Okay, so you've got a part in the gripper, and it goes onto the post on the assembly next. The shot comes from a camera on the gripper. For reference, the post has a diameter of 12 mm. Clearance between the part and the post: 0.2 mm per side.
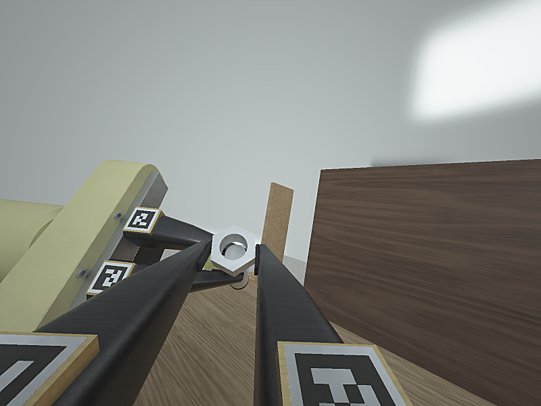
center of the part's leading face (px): (234, 253)
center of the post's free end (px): (235, 254)
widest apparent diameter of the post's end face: 22 px
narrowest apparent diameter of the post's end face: 20 px
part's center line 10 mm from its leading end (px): (233, 246)
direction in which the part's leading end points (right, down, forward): [-0.11, 0.56, 0.82]
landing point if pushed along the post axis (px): (235, 259)
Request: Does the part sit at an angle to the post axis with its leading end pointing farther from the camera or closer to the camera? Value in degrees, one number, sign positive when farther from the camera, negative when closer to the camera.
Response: 0
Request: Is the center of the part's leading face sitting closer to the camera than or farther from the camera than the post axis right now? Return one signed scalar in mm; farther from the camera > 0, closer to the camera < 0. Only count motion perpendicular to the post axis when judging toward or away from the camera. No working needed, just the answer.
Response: -2.9
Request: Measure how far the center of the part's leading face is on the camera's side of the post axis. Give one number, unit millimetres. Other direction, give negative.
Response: 2.9
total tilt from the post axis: 0°
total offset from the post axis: 2.9 mm
